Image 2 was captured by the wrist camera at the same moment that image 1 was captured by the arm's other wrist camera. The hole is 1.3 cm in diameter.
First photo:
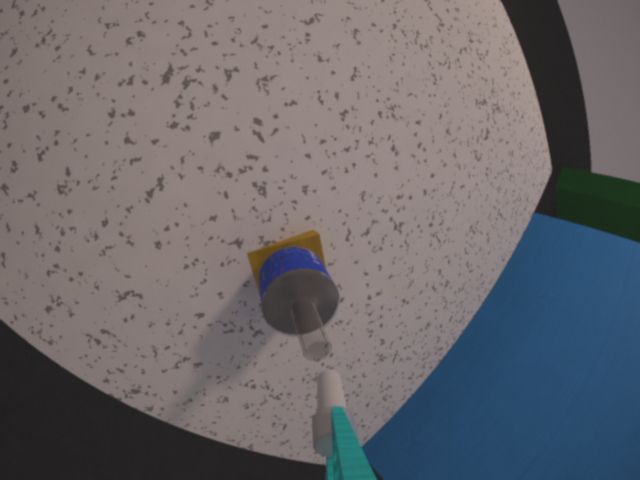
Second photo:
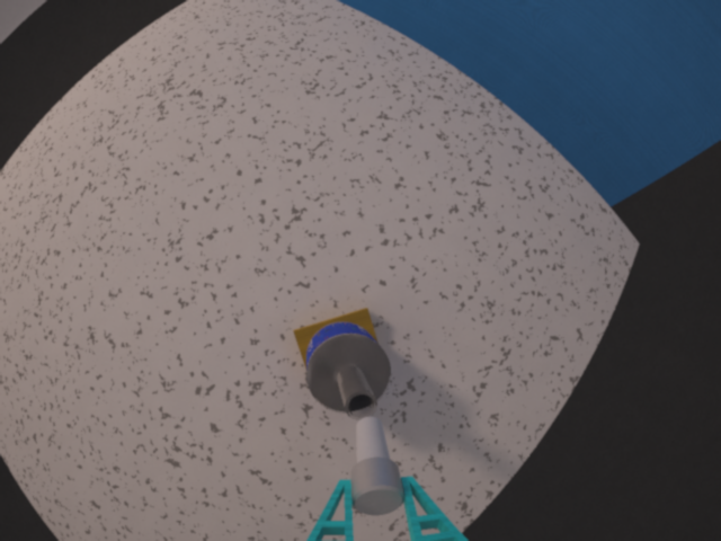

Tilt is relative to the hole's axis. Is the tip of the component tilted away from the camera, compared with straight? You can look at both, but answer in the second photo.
No
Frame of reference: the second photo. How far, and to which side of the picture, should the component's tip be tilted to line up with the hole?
9° to the left
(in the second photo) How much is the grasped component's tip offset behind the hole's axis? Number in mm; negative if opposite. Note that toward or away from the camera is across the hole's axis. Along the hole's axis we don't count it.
0
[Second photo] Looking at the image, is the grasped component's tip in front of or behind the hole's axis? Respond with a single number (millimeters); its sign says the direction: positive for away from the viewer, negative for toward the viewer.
0
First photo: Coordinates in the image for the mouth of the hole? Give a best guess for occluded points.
[317, 350]
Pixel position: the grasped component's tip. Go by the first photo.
[328, 378]
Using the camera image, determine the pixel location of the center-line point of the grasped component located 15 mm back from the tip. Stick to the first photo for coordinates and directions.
[330, 399]
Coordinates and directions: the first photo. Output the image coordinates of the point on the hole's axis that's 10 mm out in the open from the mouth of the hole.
[322, 362]
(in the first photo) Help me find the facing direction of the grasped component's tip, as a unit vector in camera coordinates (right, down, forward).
[-0.05, -0.22, 0.97]
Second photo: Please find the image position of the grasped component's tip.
[369, 426]
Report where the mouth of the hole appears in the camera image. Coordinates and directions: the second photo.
[361, 406]
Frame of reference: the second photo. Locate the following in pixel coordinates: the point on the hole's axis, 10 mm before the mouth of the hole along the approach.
[364, 414]
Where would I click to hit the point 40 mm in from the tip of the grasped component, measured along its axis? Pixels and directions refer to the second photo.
[378, 498]
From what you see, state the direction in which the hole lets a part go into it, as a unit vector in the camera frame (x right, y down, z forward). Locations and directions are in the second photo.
[-0.16, -0.02, 0.99]
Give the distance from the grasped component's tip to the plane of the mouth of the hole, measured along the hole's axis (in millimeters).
22 mm
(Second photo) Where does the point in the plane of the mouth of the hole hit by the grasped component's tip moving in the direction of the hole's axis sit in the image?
[361, 406]
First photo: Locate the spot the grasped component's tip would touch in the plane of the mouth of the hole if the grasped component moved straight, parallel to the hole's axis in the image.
[317, 350]
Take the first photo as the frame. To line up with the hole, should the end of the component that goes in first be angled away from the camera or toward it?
toward
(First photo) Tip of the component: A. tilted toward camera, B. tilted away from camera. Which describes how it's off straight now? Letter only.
B
